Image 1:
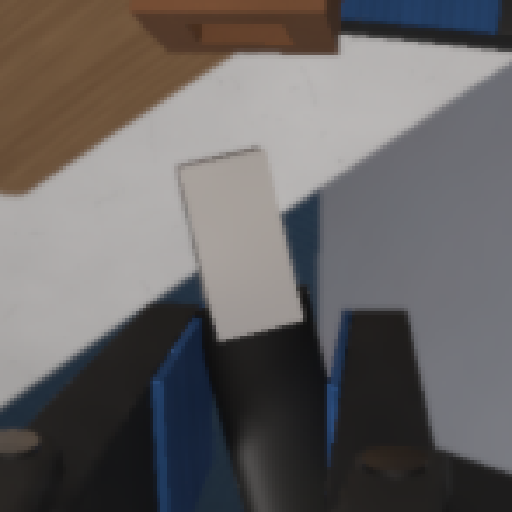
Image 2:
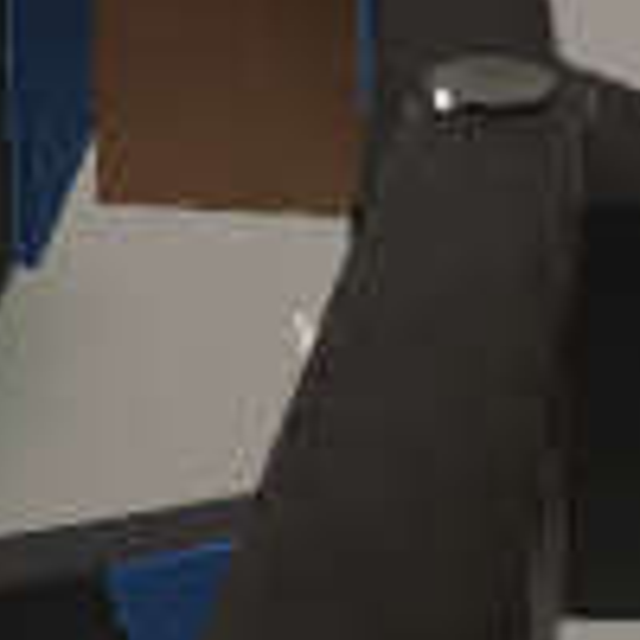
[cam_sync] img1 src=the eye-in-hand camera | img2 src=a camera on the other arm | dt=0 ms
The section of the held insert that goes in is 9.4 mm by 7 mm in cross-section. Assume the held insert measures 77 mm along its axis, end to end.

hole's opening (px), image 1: [240, 34]
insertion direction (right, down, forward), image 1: [0.03, -1.00, 0.08]
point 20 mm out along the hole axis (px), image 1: [228, 228]
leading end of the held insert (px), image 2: [354, 307]
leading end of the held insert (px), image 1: [218, 157]
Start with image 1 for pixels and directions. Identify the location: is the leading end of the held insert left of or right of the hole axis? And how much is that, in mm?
left, 1.4 mm
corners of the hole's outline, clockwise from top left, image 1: [186, 24], [281, 25], [291, 43], [201, 42]
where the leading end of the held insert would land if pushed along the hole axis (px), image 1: [225, 49]
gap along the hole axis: 11.8 mm
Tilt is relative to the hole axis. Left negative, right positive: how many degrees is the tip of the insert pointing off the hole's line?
-15°
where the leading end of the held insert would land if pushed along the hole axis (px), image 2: [356, 144]
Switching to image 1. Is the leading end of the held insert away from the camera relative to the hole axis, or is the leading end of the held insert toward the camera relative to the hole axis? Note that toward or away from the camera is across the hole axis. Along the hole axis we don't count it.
away
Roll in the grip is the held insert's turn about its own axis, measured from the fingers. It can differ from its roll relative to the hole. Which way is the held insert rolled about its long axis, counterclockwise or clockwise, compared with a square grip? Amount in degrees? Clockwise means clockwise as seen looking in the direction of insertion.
clockwise, 16°
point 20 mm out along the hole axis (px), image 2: [253, 427]
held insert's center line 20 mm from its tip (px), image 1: [258, 335]
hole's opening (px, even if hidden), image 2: [251, 154]
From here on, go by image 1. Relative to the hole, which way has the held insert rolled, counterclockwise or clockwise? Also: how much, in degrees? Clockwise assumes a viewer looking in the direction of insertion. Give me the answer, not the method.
clockwise, 17°
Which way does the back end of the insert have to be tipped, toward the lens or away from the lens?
Toward the lens
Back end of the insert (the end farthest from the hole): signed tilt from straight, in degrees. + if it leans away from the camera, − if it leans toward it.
13°
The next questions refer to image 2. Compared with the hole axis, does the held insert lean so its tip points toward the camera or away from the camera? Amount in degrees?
away, 14°
